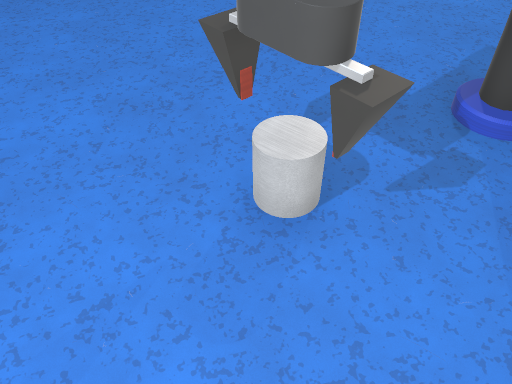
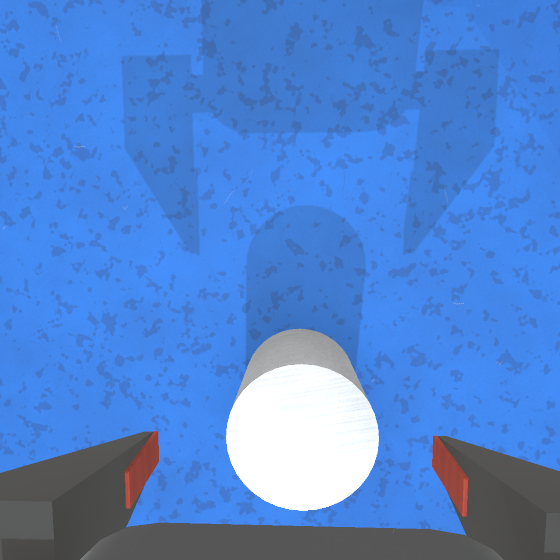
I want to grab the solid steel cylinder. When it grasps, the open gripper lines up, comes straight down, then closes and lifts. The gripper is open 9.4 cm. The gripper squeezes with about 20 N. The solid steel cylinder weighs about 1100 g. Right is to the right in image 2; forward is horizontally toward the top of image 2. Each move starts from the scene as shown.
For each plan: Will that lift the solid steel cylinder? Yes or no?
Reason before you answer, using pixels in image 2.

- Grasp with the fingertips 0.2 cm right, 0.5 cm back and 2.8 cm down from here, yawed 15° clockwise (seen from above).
Open fingertips: (189, 394) and (408, 455)
Their height above the table: 4.1 cm
Way in: clear.
The fingers overlap it by 1.8 cm from their tips.
Width at the pads: 5.5 cm
Once gripped, the pads press on it head-on.
Weight: about 1100 g
Center of mass: (300, 405), 0.4 cm horizontally from the middle of where it's gripped
The pads can hold that.
Answer: Yes

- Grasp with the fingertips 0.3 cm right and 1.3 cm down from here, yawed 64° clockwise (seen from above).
Open fingertips: (246, 320) and (354, 538)
Their height above the table: 5.6 cm
Way in: clear.
The fingers overlap it by 0.4 cm from their tips.
Width at the pads: 5.5 cm
Once gripped, the pads press on it head-on.
Weight: about 1100 g
Center of mass: (300, 405), 0.1 cm horizontally from the middle of where it's gripped
The pads can hold that.
Answer: Yes

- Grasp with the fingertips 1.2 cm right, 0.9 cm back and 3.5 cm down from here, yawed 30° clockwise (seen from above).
Open fingertips: (227, 373) and (416, 481)
Their height above the table: 3.4 cm
Way in: clear.
The fingers overlap it by 2.6 cm from their tips.
Width at the pads: 5.5 cm
Once gripped, the pads press on it head-on.
Weight: about 1100 g
Center of mass: (300, 405), 0.2 cm horizontally from the middle of where it's gripped
The pads can hold that.
Answer: Yes

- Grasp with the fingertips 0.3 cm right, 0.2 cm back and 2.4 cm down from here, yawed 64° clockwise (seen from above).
Open fingertips: (250, 318) and (351, 521)
Their height above the table: 4.5 cm
Way in: clear.
The fingers overlap it by 1.5 cm from their tips.
Width at the pads: 5.5 cm
Once gripped, the pads press on it head-on.
Weight: about 1100 g
Center of mass: (300, 405), 0.1 cm horizontally from the middle of where it's gripped
The pads can hold that.
Answer: Yes

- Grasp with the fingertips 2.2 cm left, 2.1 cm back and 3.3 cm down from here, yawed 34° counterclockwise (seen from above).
Open fingertips: (155, 509) and (334, 398)
Their height above the table: 3.6 cm
Way in: a finger hits the solid steel cylinder at (351, 433).
Answer: No

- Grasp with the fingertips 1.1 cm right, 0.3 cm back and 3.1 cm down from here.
Open fingertips: (209, 416) and (433, 420)
Their height above the table: 3.8 cm
Way in: clear.
The fingers overlap it by 2.2 cm from their tips.
Width at the pads: 5.6 cm
Once gripped, the pads press on it head-on.
Weight: about 1100 g
Center of mass: (300, 405), 0.2 cm horizontally from the middle of where it's gripped
The pads can hold that.
Answer: Yes

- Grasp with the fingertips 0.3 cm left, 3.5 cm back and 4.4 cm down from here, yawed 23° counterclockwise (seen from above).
Open fingertips: (194, 507) and (382, 435)
Their height above the table: 2.5 cm
Way in: clear.
The fingers overlap it by 3.5 cm from their tips.
They meet a corner or a slope.
That's too steep for friction to hold.
Answer: No

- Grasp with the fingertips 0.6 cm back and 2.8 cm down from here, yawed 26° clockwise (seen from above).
Open fingertips: (192, 378) and (395, 477)
Their height above the table: 4.1 cm
Way in: clear.
The fingers overlap it by 1.9 cm from their tips.
Width at the pads: 5.5 cm
Once gripped, the pads press on it head-on.
Weight: about 1100 g
Center of mass: (300, 405), 0.6 cm horizontally from the middle of where it's gripped
The pads can hold that.
Answer: Yes
